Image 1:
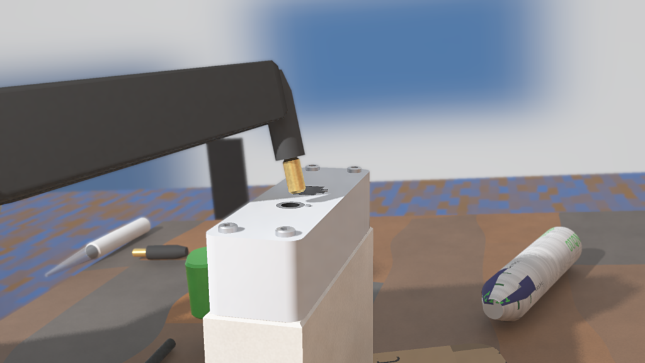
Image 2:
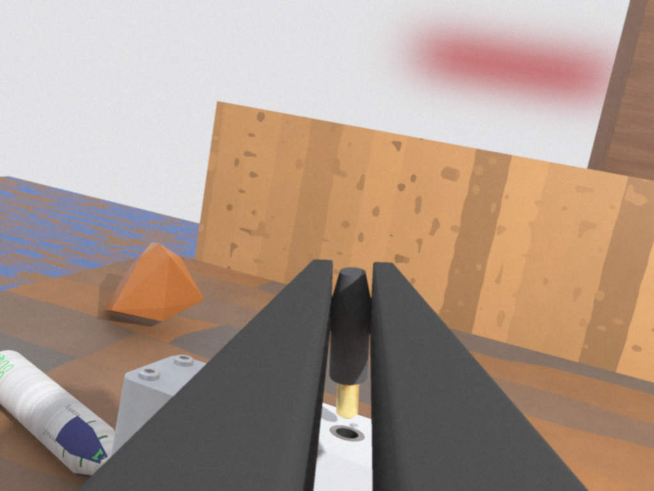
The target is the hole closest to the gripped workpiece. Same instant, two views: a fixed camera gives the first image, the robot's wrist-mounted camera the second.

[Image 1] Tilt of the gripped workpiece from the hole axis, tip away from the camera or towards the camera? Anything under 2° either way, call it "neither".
Towards
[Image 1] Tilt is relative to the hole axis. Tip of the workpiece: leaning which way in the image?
Right
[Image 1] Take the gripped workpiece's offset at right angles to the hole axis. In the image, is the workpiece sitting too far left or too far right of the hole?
Right
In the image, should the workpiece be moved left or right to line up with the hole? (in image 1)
Left
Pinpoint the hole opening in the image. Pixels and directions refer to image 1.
[290, 205]
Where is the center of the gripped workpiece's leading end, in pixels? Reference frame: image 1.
[297, 192]
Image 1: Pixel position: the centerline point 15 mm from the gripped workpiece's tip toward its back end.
[287, 145]
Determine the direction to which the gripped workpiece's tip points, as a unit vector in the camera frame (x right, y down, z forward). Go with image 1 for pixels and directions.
[0.21, 0.98, 0.06]
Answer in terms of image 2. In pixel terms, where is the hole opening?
[347, 433]
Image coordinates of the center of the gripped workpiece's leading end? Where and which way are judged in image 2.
[346, 414]
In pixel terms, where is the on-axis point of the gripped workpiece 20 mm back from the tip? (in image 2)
[349, 342]
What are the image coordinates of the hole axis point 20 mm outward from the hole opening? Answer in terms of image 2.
[363, 356]
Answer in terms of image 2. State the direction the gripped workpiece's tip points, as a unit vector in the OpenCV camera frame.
[-0.03, 0.95, 0.30]
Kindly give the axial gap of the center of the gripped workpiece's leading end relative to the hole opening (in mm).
3.7
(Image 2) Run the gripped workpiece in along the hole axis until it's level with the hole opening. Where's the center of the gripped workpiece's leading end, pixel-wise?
[343, 428]
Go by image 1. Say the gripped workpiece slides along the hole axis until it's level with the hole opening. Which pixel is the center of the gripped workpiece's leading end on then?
[298, 204]
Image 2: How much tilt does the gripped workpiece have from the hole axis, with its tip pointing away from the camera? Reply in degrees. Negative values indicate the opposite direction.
+11
